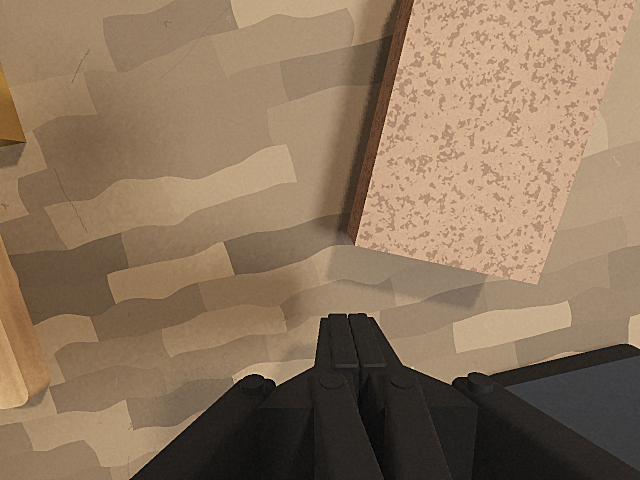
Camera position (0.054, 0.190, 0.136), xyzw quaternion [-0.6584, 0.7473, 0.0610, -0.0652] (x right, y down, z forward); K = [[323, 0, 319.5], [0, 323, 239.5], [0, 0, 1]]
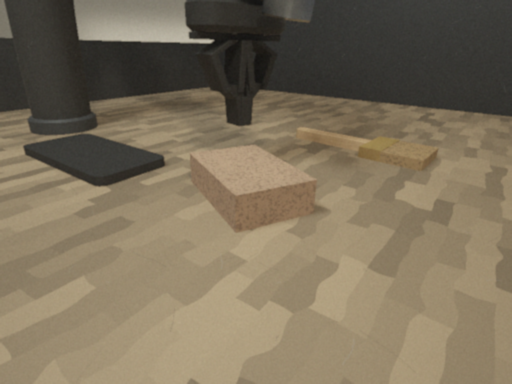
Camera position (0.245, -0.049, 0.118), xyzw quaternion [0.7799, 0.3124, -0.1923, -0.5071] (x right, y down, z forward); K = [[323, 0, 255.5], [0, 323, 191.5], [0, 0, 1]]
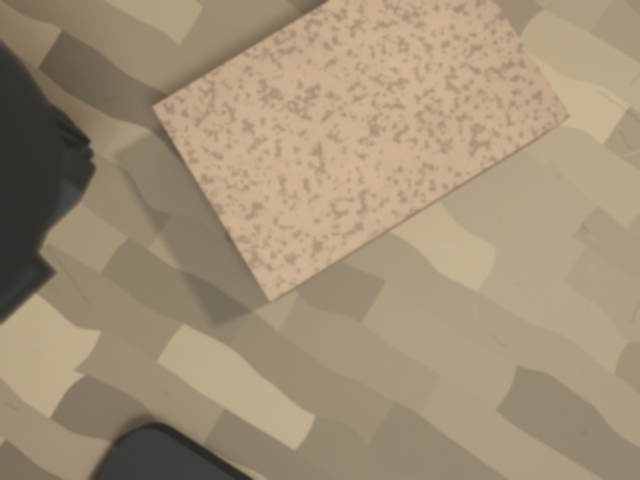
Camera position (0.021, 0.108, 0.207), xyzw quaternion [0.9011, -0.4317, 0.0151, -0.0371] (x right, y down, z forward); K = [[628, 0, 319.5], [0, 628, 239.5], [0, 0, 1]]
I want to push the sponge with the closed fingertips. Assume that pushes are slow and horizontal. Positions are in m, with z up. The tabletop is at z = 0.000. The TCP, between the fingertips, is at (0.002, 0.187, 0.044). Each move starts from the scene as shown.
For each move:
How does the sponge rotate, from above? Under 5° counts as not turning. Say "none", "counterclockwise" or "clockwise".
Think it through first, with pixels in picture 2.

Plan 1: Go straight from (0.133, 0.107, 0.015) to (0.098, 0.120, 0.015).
Center of mass: (246, 180)
Path: (290, 216) to (264, 195)
Looking along the push, its line passes 0.001 m left of the center of mass.
That leaves almost no lever to turn it.
Answer: none

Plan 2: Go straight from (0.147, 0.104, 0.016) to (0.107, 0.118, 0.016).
Center of mass: (246, 180)
Path: (305, 223) to (271, 197)
Looking along the push, its line passes 0.001 m right of the center of mass.
That leaves almost no lever to turn it.
Answer: none
